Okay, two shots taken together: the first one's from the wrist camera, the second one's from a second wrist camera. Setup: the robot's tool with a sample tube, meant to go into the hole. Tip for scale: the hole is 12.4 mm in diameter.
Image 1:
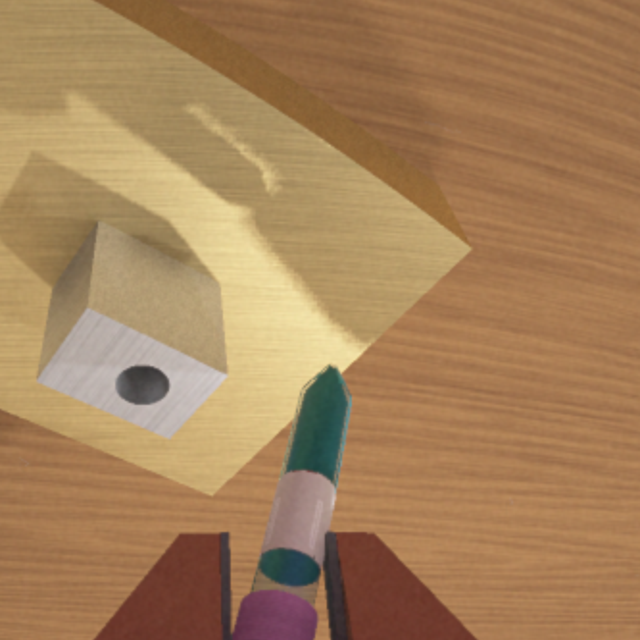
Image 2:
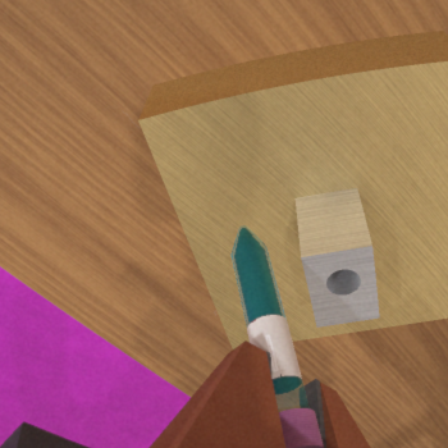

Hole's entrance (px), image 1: x=142, y=385
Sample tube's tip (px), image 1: x=332, y=368
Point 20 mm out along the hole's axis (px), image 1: x=140, y=450
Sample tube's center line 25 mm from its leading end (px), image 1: x=315, y=447
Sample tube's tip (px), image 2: x=243, y=228
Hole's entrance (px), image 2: x=343, y=282
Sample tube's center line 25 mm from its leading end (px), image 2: x=258, y=291
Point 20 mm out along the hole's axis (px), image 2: x=350, y=324
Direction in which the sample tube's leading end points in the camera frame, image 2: [-0.17, -0.86, 0.48]
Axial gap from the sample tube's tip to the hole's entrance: 1.5 mm
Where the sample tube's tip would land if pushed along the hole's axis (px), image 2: x=243, y=225
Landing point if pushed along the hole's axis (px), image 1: x=331, y=364
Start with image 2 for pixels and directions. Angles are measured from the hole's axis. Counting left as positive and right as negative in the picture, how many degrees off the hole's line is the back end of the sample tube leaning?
-10°
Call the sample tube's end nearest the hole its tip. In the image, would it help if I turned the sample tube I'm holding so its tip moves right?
Yes
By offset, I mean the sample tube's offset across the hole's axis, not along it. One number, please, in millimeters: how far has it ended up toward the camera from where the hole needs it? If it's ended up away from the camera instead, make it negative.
+28.3 mm
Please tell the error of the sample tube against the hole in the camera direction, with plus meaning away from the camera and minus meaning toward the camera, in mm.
-28.3 mm
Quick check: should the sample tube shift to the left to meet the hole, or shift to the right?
It should shift to the right.
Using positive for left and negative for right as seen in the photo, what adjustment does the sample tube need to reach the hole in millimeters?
-31.9 mm
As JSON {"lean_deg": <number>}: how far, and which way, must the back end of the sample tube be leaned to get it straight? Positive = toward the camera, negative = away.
{"lean_deg": 13}
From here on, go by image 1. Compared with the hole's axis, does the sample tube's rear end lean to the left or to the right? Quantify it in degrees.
16° left
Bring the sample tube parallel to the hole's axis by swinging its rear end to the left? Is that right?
No
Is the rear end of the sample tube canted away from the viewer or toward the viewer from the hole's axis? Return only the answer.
Toward
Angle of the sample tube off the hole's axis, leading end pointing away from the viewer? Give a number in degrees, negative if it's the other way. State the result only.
2
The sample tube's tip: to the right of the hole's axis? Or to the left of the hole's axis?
Right
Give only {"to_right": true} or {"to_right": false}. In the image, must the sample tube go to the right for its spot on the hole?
{"to_right": false}
